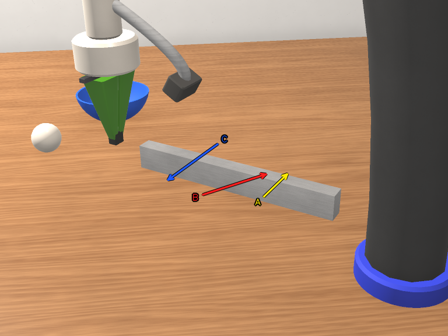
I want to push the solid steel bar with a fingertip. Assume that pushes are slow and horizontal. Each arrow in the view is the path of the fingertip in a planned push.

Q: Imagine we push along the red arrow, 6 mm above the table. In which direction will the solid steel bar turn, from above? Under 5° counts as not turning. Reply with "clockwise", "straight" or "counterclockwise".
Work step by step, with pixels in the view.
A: The push goes from (202, 194) to (265, 174).
In the view, it goes mostly right.
The center of mass is at (232, 177). Projected to the push's height, it's at (232, 183).
The push's line passes through the center of mass.
Pushing right, through the center of mass, slides it with almost no turn.
Answer: straight
